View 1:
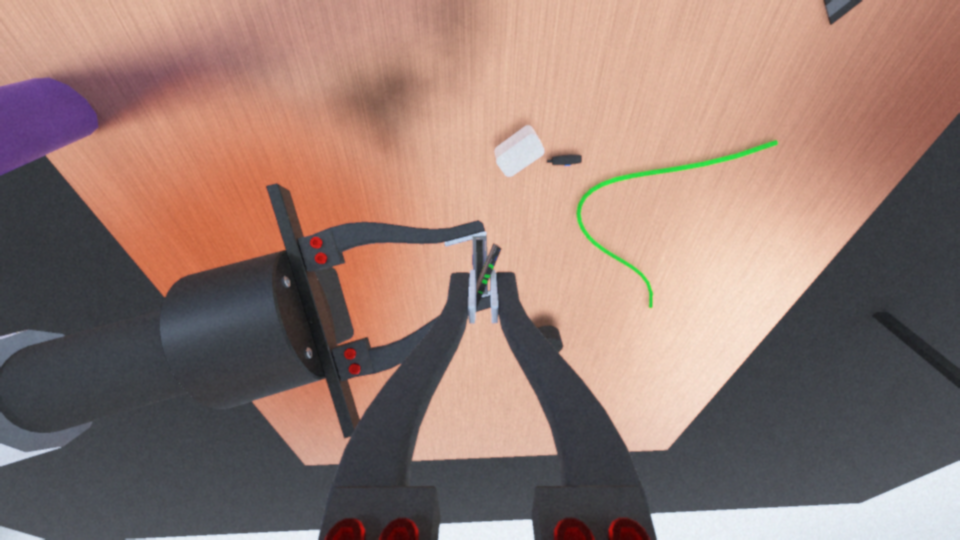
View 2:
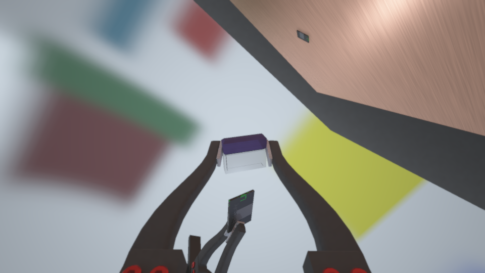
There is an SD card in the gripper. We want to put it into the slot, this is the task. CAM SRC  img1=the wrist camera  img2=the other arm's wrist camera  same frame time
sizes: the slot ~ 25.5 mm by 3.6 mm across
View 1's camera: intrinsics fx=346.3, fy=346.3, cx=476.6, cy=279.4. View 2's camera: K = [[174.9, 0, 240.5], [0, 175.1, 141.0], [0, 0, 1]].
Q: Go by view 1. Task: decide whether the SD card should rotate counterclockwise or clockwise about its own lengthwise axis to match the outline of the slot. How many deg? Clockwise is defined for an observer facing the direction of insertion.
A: Counterclockwise, 23°
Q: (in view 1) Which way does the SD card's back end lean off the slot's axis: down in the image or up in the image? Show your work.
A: Leading end at (484, 269)
30 mm back along its center line: (485, 279)
If it were straight, that would be at (488, 269)
The difference has a component of 10.5 px down in the image
At about 2.93 px/mm, that's 10.5 / 2.93 = 3.6 mm
Its back end leans asin(3.6 / 30) = 7° that way, so its leading end points up in the image
Answer: Down
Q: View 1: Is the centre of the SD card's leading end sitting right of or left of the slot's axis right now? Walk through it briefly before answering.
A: Leading end at (484, 269), slot at (480, 265)
Gap along the axis ≈ 24.9 mm
Pushed straight in, it lands at (482, 270)
Its miss has a component of 2.3 px right
Scale that way ≈ 2.0 px/mm
Offset = 2.3 / 2.0 = 1.2 mm
Answer: Right
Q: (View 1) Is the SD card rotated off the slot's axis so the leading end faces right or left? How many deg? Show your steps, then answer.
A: Leading end at (484, 269)
30 mm back along its center line: (485, 279)
If it were straight, that would be at (488, 269)
The difference has a component of 3.4 px left
At about 2.92 px/mm, that's 3.4 / 2.92 = 1.2 mm
Its back end leans asin(1.2 / 30) = 2° that way, so its leading end points right
Answer: Right, 2°
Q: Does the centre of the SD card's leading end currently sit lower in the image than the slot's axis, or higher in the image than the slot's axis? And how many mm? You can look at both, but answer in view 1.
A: Lower, 2.6 mm
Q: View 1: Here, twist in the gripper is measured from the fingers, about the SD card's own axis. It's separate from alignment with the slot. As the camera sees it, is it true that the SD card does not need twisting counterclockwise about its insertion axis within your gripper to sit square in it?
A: No
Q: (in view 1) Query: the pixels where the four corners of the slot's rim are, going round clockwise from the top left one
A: (476, 239), (483, 239), (484, 290), (476, 290)
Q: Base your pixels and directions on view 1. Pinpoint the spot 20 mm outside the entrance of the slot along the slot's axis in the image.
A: (481, 264)
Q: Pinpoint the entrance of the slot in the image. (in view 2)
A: (244, 167)
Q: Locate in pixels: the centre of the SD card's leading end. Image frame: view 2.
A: (242, 194)
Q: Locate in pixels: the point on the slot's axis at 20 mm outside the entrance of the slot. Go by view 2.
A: (245, 190)
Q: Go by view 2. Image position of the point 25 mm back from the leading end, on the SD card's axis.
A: (239, 219)
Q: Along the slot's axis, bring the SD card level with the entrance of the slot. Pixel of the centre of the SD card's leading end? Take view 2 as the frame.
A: (241, 167)
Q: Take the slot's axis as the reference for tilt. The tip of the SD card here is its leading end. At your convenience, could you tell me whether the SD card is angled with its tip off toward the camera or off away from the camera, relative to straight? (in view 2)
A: Away
